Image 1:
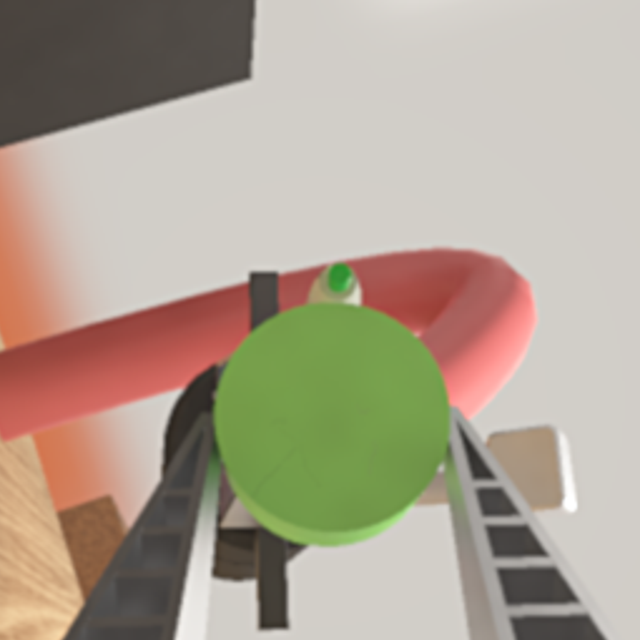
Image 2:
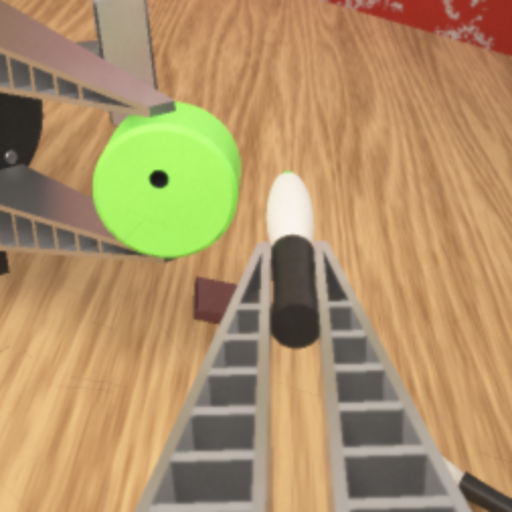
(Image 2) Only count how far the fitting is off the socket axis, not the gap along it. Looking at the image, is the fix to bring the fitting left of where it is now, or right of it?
The fix is to bring it left.
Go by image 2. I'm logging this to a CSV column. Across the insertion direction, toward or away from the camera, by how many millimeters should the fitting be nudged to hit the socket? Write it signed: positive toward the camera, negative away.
-6.2
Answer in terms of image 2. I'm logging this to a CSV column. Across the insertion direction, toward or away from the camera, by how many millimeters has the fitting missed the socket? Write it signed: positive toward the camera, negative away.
6.2
